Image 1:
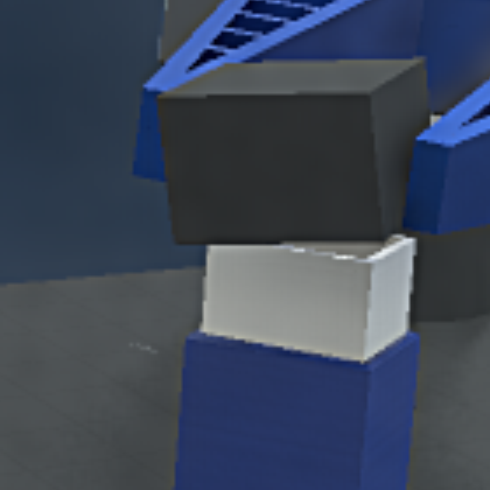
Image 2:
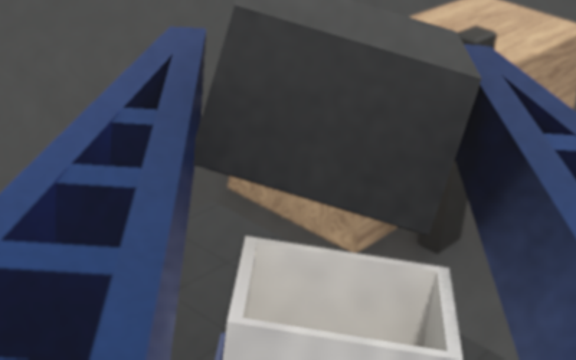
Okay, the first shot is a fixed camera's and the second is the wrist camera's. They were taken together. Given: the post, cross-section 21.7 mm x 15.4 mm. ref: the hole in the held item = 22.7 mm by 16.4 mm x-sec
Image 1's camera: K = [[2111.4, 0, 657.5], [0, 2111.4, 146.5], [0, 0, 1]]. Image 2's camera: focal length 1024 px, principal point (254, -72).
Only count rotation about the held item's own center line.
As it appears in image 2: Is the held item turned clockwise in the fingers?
yes

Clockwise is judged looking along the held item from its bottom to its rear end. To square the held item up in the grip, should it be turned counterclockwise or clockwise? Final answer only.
clockwise
